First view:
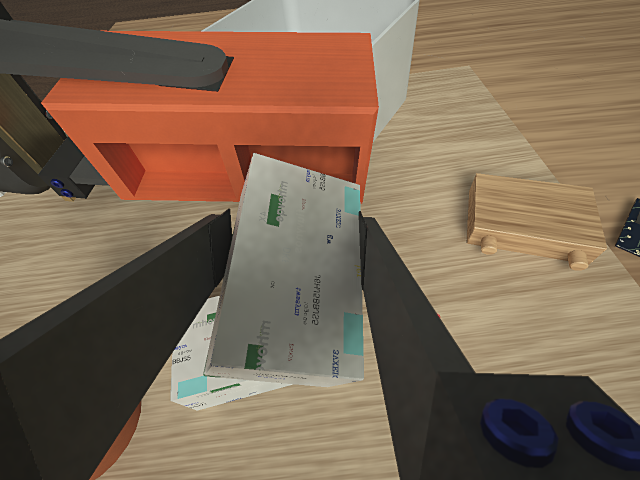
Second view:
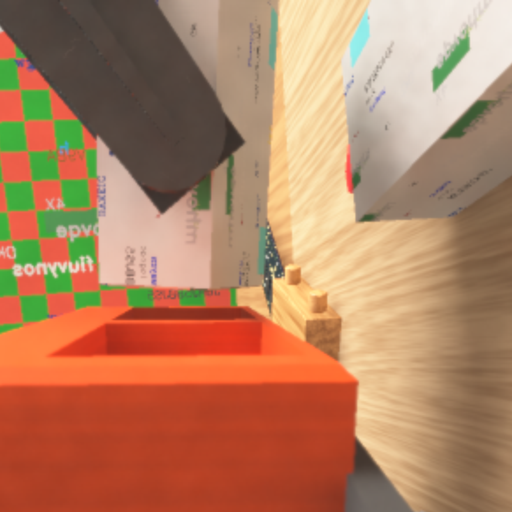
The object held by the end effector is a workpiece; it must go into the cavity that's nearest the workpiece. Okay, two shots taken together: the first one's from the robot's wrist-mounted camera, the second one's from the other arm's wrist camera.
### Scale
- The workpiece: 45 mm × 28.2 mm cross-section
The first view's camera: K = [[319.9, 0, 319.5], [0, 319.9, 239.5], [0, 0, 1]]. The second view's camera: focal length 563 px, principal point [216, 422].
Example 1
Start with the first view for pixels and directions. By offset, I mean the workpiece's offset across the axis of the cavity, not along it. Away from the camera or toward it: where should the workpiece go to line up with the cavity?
Toward it
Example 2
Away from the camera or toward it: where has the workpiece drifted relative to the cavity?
Away from it
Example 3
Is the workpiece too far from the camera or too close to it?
Too far from the camera, by 1.1 mm.
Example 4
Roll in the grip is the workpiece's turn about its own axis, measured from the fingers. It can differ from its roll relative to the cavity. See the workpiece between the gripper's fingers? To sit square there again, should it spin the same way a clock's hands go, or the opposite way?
It should spin the opposite way to a clock's hands, by 22°.
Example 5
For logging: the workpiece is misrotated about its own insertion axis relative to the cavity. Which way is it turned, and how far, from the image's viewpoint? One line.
clockwise 22 degrees
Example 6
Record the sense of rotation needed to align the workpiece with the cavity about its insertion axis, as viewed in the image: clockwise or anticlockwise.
anticlockwise
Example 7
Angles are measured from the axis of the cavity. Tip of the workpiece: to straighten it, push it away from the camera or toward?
Away
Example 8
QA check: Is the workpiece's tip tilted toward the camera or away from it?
The tip is tilted 2° toward the camera.
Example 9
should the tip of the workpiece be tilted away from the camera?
yes
